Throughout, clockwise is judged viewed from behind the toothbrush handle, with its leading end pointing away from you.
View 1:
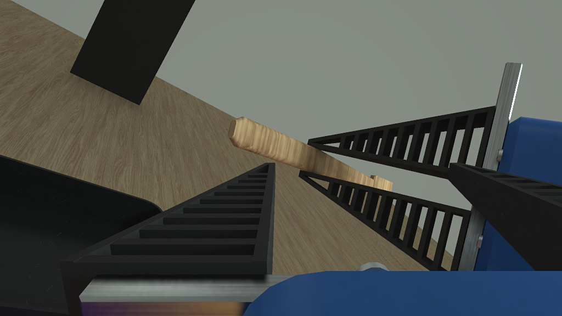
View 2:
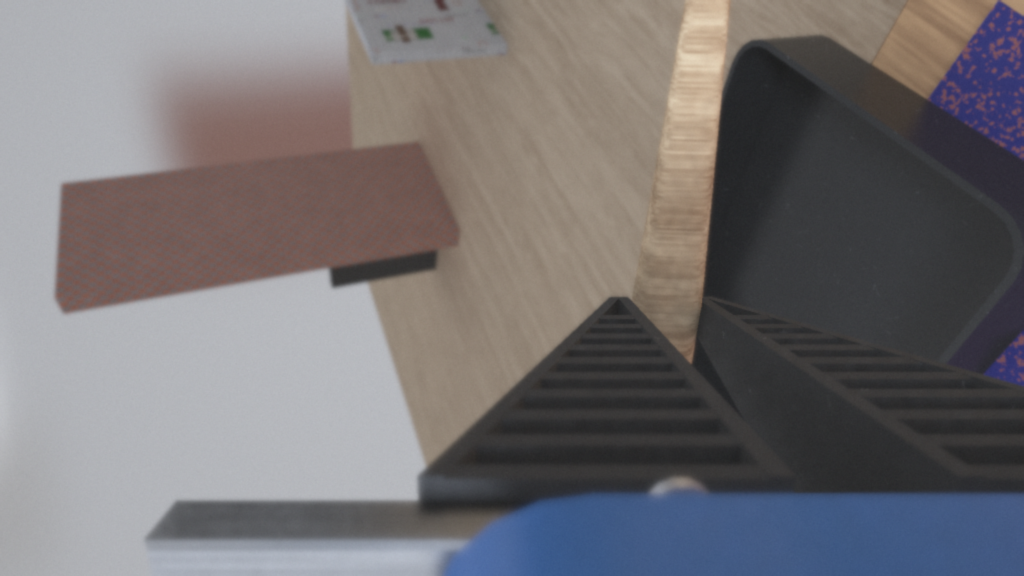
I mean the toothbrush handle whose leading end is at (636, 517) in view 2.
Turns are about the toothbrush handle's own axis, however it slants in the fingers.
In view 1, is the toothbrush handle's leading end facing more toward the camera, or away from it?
Toward

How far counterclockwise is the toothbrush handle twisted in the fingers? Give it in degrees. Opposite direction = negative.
-5
